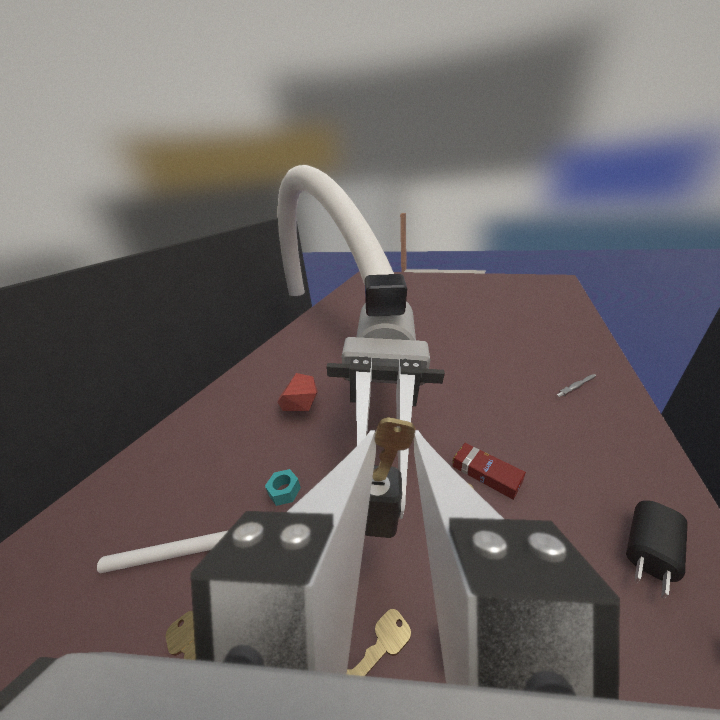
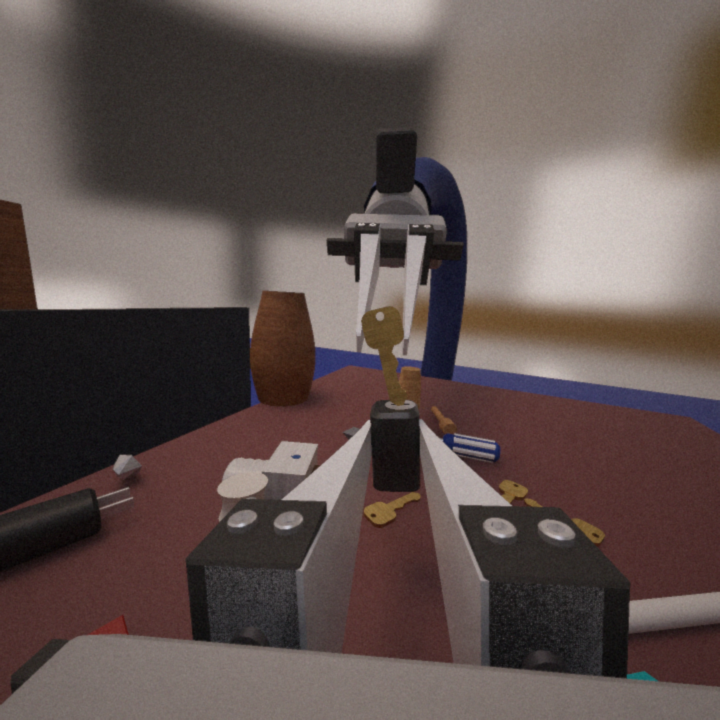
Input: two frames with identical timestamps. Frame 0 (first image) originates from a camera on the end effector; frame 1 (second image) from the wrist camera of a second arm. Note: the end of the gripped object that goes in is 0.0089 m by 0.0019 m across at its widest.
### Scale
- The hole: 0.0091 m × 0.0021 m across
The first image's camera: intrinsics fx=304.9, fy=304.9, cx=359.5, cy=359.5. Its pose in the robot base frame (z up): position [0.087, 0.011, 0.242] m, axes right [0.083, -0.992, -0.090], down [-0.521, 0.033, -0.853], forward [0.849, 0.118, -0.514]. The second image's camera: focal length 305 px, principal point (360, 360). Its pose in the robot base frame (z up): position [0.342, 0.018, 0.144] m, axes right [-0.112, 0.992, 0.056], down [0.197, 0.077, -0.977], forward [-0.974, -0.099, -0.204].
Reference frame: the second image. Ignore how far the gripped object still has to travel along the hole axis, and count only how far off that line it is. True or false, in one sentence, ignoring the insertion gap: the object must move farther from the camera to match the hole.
True, it must move farther from the camera.

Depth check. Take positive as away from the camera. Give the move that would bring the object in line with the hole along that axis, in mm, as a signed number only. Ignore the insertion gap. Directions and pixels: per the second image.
+2.1

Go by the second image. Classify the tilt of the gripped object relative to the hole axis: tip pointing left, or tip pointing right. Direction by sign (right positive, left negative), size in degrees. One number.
11.0

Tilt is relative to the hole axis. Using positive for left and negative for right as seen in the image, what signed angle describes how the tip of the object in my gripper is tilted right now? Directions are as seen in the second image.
-11.0°

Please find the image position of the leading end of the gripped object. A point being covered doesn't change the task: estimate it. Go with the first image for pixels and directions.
(376, 479)

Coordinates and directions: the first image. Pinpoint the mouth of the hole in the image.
(376, 483)

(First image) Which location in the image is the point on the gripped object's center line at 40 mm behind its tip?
(395, 432)

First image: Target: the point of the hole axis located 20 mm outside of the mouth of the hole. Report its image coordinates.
(378, 460)

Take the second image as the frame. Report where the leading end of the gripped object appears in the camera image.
(400, 405)

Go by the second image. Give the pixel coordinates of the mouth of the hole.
(400, 404)

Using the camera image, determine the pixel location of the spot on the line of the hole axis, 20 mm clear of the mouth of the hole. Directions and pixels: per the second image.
(399, 364)

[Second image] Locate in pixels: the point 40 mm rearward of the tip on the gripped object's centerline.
(381, 324)

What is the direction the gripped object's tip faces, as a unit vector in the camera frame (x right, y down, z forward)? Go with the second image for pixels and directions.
[0.24, 0.96, 0.13]

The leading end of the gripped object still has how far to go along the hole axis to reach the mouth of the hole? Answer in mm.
0.4 mm

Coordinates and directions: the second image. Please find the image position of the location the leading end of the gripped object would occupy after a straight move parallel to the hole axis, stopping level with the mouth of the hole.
(400, 405)

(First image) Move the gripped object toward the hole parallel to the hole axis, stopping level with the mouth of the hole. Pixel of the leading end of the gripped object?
(376, 480)

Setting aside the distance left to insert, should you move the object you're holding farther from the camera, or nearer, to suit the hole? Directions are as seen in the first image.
Nearer

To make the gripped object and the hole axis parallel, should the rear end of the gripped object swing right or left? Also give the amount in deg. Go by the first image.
Left, 11.0°

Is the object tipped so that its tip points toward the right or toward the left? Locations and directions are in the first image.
Its tip points toward the left.
